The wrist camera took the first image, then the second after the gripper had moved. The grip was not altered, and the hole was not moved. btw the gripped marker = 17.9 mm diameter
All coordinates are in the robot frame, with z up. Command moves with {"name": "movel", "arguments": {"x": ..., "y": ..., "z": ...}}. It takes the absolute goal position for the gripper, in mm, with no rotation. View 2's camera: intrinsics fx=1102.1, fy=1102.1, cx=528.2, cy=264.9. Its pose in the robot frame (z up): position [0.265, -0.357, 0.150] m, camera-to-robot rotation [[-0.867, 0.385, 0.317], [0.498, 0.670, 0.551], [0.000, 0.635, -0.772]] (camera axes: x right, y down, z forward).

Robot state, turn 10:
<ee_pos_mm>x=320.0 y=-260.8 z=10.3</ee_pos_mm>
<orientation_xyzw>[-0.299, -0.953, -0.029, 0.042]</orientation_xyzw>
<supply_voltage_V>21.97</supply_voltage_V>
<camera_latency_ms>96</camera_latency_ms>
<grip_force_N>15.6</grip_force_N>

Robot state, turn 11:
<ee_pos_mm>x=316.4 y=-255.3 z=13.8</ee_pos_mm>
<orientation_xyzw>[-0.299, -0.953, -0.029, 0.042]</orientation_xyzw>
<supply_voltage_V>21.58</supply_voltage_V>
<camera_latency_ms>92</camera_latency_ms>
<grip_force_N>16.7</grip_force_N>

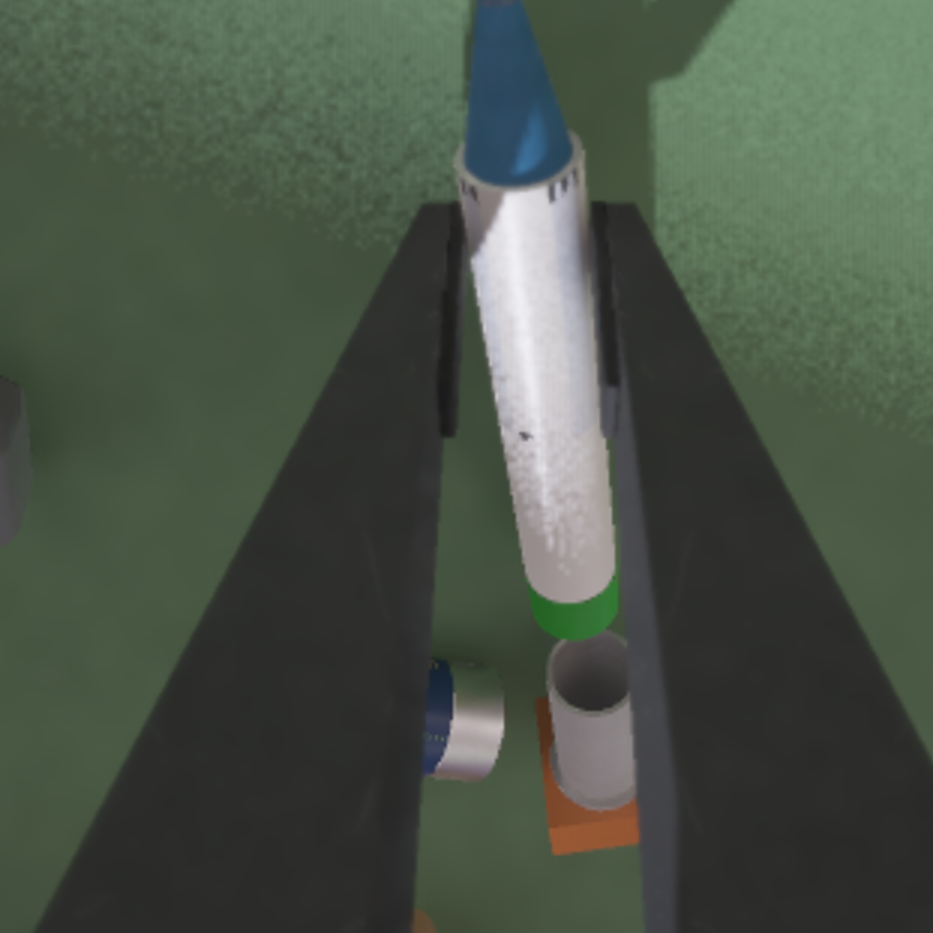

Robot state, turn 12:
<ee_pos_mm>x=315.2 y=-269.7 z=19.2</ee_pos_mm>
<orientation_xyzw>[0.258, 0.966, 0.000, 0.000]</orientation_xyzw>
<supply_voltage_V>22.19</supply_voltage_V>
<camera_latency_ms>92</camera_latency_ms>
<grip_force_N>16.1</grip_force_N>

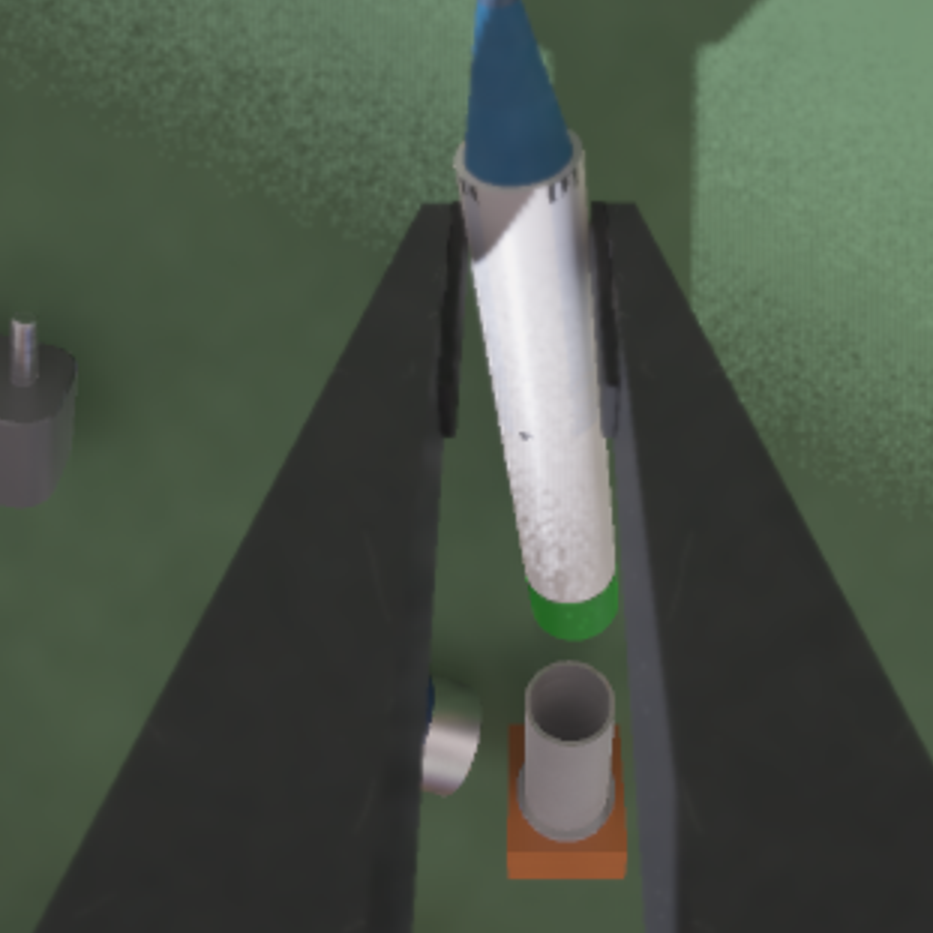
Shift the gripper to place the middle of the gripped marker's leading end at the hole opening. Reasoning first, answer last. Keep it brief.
Now at x=315.2 y=-269.7 z=19.2
Move by x=20.7 y=35.8 z=-1.3
x: 315.2 + 20.7 = 335.9
y: -269.7 + 35.8 = -233.9
z: 19.2 - 1.3 = 17.9
Answer: {"name": "movel", "arguments": {"x": 335.9, "y": -233.9, "z": 17.9}}
